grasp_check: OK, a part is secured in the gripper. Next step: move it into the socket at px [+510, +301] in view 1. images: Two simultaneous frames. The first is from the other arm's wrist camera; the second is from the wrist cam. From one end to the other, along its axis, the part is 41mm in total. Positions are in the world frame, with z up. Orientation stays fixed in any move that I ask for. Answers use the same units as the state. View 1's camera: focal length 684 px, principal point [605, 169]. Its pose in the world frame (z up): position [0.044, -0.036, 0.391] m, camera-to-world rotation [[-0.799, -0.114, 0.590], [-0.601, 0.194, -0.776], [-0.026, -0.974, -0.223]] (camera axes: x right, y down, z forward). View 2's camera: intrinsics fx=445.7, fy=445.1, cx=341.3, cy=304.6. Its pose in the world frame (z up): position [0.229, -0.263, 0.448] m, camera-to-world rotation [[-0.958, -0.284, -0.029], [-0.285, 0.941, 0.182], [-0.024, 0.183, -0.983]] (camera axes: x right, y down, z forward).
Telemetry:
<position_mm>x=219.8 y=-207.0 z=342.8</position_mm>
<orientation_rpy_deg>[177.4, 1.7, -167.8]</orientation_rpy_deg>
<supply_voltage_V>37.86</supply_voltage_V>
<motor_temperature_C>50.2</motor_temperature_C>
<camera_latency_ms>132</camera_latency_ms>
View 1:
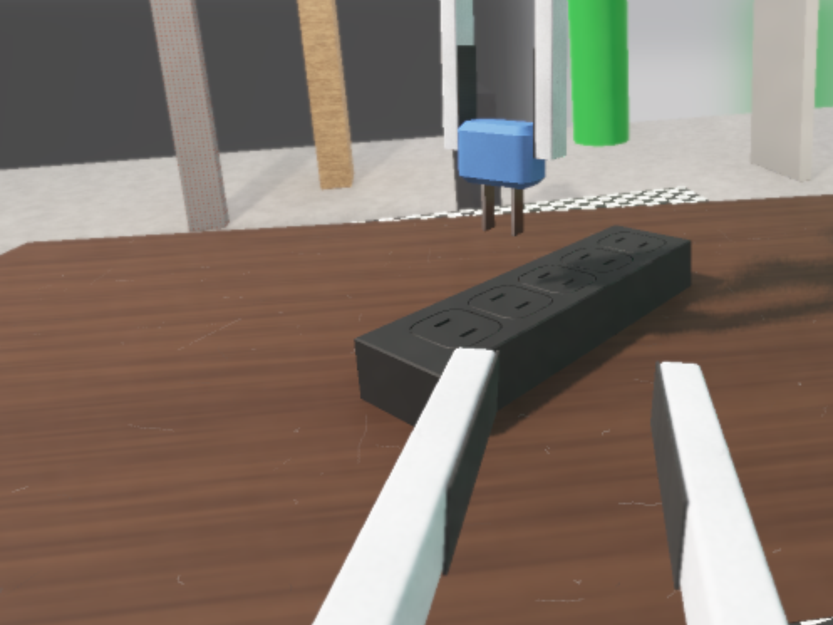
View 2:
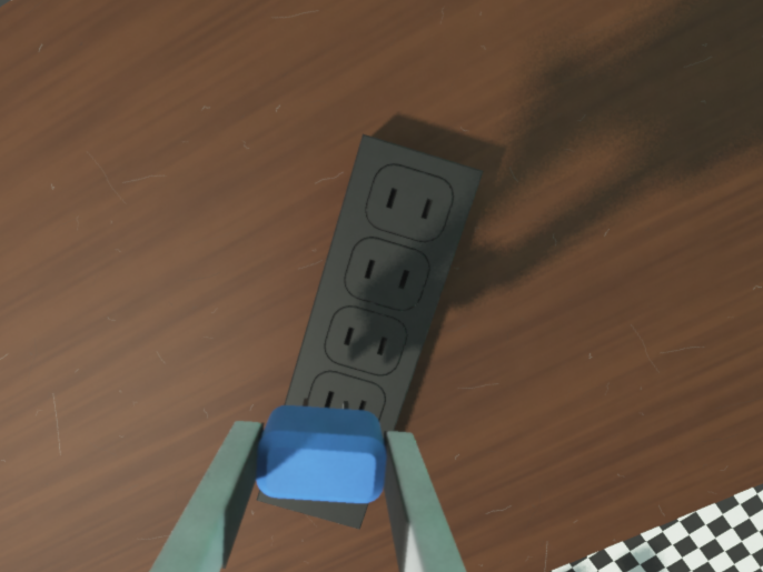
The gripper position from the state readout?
x=219.8 y=-207.0 z=342.8
